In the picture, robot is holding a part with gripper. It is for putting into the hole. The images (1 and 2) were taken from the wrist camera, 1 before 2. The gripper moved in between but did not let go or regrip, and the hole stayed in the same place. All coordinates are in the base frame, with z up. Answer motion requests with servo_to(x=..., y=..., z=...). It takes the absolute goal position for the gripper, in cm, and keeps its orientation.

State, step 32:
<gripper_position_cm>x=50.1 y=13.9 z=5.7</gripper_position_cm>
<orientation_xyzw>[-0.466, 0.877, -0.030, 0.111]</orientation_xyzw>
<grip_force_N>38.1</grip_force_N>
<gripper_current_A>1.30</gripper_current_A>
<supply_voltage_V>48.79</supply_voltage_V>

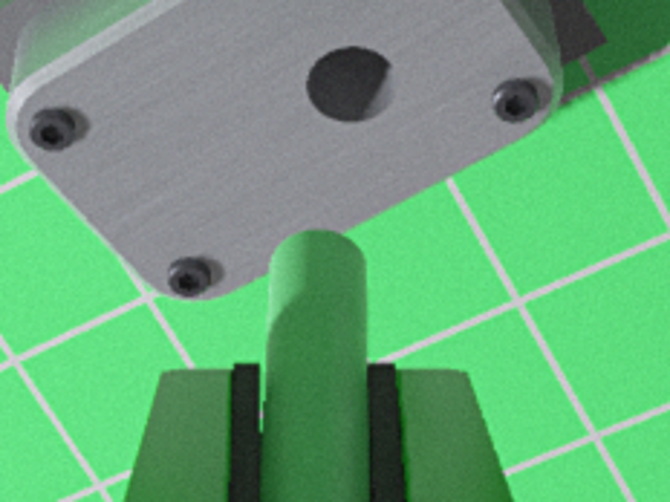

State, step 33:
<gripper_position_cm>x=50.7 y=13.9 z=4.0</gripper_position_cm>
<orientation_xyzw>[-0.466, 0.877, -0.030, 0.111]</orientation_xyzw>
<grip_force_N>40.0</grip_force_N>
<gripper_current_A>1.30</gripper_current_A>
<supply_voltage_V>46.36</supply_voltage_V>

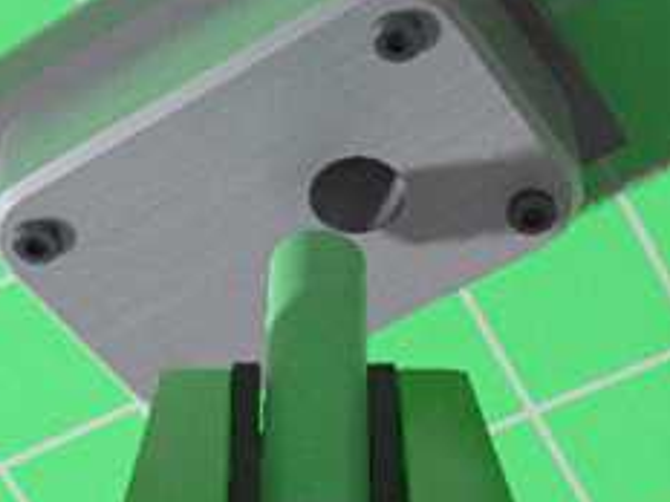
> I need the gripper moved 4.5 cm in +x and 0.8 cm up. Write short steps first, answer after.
Now at x=50.7 y=13.9 z=4.0
Move by x=4.5 y=0.0 z=0.8
x: 50.7 + 4.5 = 55.2
y: 13.9 + 0.0 = 13.9
z: 4.0 + 0.8 = 4.8
So: servo_to(x=55.2, y=13.9, z=4.8)
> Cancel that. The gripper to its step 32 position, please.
servo_to(x=50.1, y=13.9, z=5.7)
